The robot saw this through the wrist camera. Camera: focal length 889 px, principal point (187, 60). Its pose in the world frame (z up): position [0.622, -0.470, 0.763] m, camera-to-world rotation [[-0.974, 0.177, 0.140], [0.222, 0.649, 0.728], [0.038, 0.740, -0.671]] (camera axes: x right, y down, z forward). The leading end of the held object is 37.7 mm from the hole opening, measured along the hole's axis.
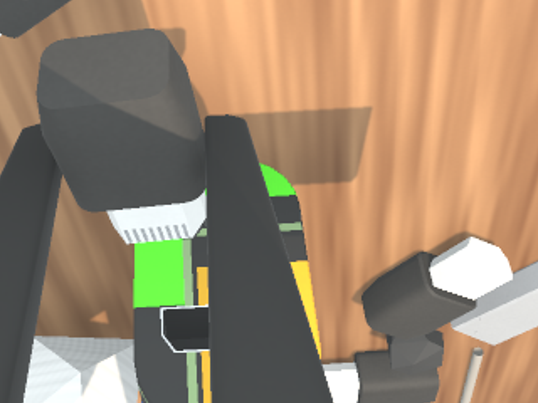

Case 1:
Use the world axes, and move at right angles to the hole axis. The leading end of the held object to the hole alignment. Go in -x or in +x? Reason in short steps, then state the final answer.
Move right ≈ 4.6 mm, along [-0.98, 0.17, -0.06]
Move away from the camera ≈ 0.8 mm, along [0.06, -0.01, -1.00]
x: 4.6 × -0.98 + 0.8 × 0.06 = -4.5 mm
Answer: -x
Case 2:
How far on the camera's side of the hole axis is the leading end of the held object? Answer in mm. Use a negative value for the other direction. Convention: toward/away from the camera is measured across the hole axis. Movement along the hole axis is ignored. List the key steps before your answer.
Tip at (160, 218), hole at (202, 328)
Gap along the axis ≈ 37.7 mm
Pushed straight in, it lands at (176, 335)
Its miss has a component of 4.5 px toward the camera
Scale that way ≈ 5.47 px/mm
Offset = 4.5 / 5.47 = 0.8 mm
Answer: 0.8
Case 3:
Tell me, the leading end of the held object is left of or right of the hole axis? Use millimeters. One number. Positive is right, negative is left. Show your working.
Tip at (160, 218), hole at (202, 328)
Gap along the axis ≈ 37.7 mm
Pushed straight in, it lands at (176, 335)
Its miss has a component of 26.8 px left
Scale that way ≈ 5.79 px/mm
Offset = 26.8 / 5.79 = 4.6 mm
Answer: -4.6
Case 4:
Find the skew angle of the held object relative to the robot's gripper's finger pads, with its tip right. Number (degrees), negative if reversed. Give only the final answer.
6
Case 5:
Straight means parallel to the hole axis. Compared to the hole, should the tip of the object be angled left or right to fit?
Left.
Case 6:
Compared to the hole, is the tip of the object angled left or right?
Right.
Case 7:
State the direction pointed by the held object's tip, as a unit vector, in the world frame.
[0.06, 1.00, -0.03]
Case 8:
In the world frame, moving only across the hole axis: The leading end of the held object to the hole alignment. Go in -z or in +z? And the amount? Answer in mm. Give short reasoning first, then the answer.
Move right ≈ 4.6 mm, along [-0.98, 0.17, -0.06]
Move away from the camera ≈ 0.8 mm, along [0.06, -0.01, -1.00]
z: 4.6 × -0.06 + 0.8 × -1.0 = -1.1 mm
Answer: -z, 1.1 mm
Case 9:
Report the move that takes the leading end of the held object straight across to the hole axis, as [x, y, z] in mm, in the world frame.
[-4.5, 0.8, -1.1]
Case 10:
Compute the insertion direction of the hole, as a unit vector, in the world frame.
[0.17, 0.98, 0.00]
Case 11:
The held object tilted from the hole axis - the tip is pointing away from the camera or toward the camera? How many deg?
away, 1°
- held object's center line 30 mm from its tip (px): (110, 88)
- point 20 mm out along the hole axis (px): (197, 271)
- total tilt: 7°
